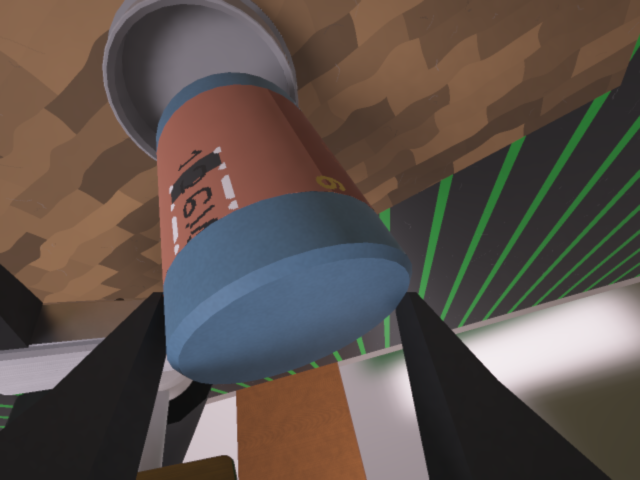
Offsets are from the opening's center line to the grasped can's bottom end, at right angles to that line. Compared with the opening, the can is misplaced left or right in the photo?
Right
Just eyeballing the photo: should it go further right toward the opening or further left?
It should go further left.
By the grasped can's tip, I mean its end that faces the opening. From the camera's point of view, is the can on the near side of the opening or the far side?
The far side.
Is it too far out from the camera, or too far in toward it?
Too far out from the camera, 8.2 mm.
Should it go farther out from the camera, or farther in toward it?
Farther in toward the camera, 8.2 mm.
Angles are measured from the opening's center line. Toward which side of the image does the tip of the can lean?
Left
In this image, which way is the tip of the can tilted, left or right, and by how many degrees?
Left, 9.0 degrees
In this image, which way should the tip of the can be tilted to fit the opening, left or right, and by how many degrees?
Right, 9.0 degrees
